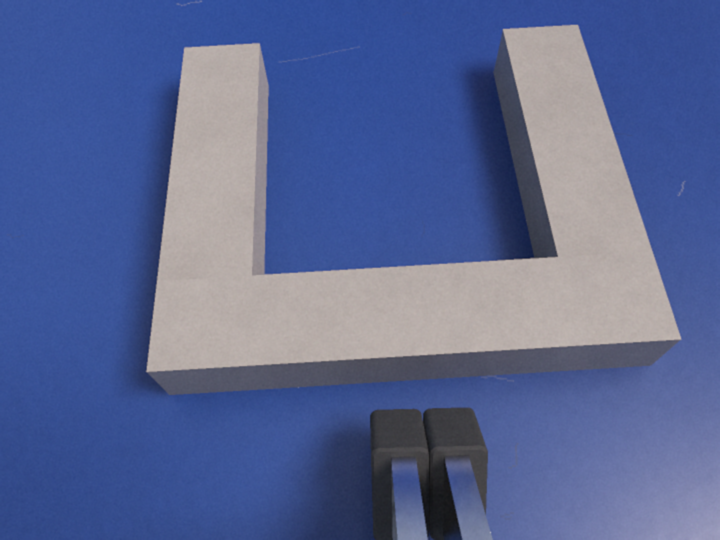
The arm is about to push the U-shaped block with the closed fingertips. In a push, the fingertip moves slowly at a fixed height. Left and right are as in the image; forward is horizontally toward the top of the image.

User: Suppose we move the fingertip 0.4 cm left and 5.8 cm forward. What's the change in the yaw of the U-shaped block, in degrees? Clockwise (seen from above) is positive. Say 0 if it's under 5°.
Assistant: 0

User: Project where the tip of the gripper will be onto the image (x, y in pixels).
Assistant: (396, 211)

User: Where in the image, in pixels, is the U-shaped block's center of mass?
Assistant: (397, 223)
